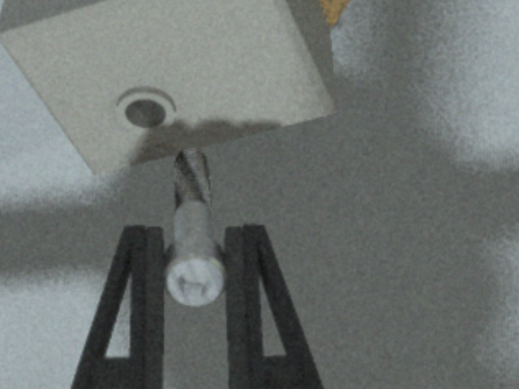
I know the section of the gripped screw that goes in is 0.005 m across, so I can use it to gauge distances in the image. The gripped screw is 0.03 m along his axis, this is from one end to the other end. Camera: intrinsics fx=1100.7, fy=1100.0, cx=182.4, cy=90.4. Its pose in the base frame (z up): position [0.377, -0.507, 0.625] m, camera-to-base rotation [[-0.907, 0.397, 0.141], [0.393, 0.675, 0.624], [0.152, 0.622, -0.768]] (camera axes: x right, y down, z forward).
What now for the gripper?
Swing the gripped screw's tail end 18° to the far side, pivoting on its tip. Move the gripped screw 0.72 cm left and 0.61 cm to the near side. Then slide it straight in.

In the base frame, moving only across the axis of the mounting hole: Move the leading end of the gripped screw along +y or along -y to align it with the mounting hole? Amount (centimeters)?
-y, 0.87 cm

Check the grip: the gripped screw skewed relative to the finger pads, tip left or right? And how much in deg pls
0°

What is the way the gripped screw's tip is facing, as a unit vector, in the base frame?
[-0.04, 0.27, -0.96]

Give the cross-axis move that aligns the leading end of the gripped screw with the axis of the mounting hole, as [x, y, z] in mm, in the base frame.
[3.6, -8.7, -0.8]

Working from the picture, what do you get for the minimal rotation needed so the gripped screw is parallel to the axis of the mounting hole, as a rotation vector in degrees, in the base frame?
[-15, 10, 3]
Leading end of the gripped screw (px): (191, 161)
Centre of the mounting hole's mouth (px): (145, 113)
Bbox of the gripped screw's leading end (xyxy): [175, 146, 208, 175]
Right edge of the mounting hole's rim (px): (166, 115)
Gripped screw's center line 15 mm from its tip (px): (193, 216)
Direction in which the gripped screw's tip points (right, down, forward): [-0.01, -0.43, 0.90]
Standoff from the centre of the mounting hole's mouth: 0.29 cm
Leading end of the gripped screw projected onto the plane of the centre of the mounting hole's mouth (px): (192, 146)
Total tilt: 18°
